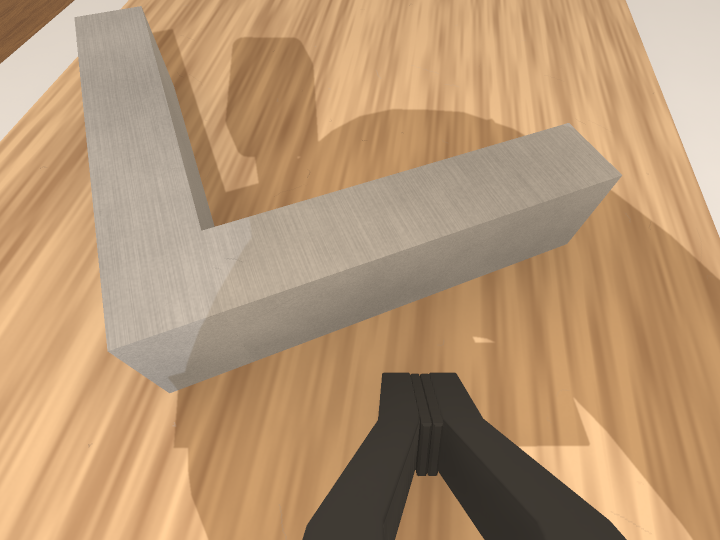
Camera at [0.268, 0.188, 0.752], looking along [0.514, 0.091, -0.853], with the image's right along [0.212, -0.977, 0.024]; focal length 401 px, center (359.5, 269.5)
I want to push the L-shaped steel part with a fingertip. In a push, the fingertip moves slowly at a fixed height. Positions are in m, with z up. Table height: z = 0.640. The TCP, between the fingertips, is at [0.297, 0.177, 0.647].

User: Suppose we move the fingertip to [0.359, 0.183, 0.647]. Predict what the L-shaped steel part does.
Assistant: It slides, and turns counterclockwise by about 20° (seen from above).

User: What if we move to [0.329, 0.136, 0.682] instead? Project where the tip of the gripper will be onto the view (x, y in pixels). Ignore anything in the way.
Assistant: [650, 251]

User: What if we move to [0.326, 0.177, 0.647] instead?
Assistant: [431, 299]
